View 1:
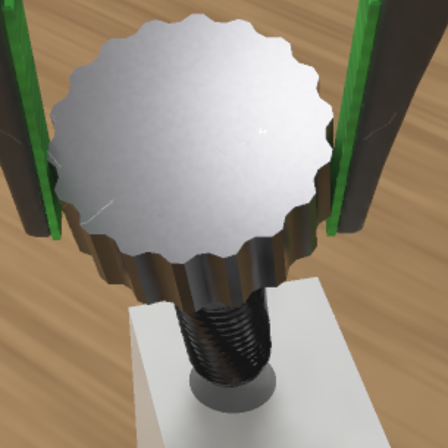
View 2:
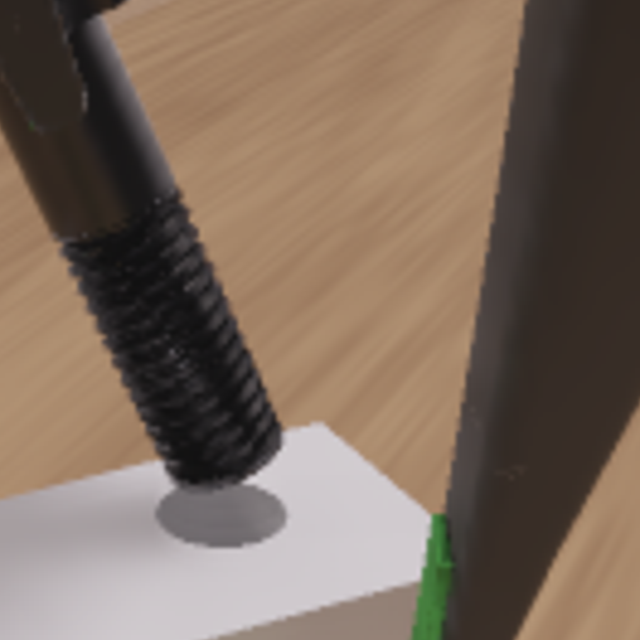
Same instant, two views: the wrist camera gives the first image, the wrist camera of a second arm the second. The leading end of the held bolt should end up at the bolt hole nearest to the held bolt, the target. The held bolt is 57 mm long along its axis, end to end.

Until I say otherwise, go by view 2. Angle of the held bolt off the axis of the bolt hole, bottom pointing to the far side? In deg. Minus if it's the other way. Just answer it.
1
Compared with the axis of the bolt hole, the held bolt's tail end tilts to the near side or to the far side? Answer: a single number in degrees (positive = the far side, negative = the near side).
-1
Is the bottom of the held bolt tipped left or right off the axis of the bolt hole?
right
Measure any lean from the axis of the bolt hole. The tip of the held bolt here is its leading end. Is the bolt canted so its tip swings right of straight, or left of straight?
Right
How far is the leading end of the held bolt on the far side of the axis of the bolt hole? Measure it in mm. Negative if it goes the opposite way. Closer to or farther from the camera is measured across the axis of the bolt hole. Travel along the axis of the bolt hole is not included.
0.5
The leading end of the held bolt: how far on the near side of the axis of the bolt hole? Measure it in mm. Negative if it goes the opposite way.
-0.5
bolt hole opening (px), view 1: (232, 379)
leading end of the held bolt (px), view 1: (230, 349)
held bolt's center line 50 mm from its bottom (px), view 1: (194, 168)
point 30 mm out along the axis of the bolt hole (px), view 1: (235, 218)
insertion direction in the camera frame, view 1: [0.02, 0.74, 0.67]
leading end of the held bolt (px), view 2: (227, 457)
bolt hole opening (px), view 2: (221, 513)
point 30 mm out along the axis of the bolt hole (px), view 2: (226, 215)
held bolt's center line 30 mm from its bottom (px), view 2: (98, 175)
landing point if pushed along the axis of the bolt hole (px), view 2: (226, 510)
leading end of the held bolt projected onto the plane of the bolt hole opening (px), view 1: (229, 377)
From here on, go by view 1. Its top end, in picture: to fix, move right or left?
right
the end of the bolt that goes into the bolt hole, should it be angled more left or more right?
left
